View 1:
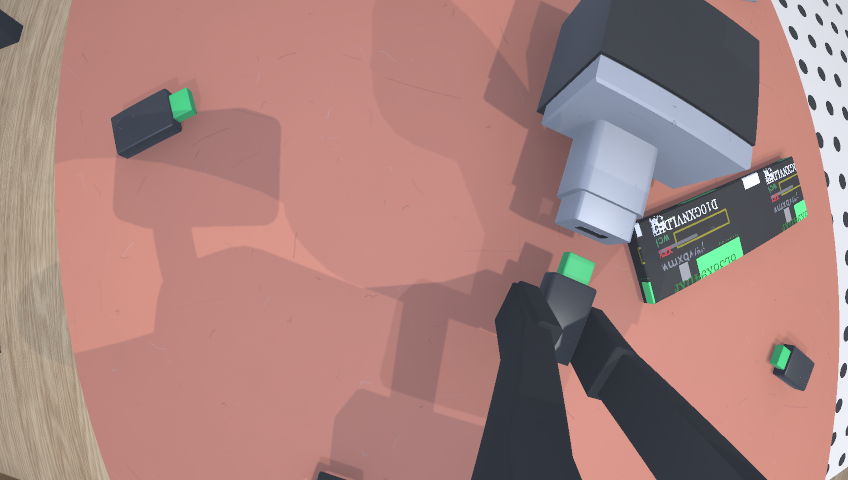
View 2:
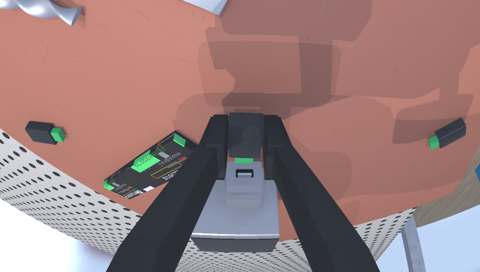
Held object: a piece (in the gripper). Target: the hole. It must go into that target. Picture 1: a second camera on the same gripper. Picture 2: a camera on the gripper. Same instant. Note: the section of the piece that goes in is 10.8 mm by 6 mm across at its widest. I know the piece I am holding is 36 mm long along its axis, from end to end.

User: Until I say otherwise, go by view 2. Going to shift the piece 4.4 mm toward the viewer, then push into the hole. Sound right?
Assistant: Yes. It's already straight, so go ahead.
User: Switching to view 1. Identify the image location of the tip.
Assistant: (579, 257)
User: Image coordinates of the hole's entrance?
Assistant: (591, 232)
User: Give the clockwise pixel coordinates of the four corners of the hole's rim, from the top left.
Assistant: (574, 227), (582, 225), (609, 237), (600, 238)
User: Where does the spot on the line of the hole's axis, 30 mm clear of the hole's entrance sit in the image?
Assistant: (564, 318)
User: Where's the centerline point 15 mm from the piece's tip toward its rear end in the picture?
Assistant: (564, 298)
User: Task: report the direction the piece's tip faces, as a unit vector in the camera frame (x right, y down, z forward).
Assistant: [0.37, -0.92, 0.08]
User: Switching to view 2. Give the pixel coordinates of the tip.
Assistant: (243, 159)
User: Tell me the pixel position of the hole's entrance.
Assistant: (244, 173)
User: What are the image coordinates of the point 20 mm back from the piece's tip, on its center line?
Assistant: (245, 139)
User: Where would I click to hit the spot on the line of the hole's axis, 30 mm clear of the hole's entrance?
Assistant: (244, 144)
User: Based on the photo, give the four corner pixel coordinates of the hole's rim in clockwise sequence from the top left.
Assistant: (235, 169), (253, 169), (253, 177), (235, 177)
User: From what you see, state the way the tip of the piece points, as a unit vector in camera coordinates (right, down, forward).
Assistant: [-0.02, 0.63, 0.78]
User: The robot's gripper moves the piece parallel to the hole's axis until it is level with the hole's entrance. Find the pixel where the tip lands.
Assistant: (243, 167)
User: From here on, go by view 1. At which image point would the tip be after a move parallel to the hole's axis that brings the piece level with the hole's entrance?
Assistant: (586, 233)
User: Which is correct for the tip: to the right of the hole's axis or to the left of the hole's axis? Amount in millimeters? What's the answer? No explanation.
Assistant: 1.5 mm left
